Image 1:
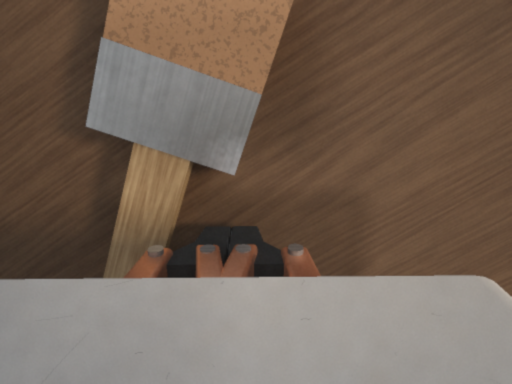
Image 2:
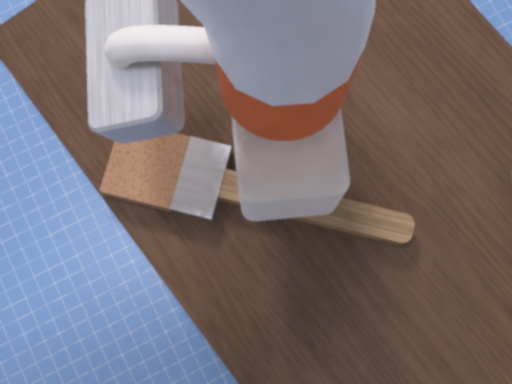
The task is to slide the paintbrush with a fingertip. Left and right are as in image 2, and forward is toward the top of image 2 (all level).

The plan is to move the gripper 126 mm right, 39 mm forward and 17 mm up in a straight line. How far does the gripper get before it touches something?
All the way
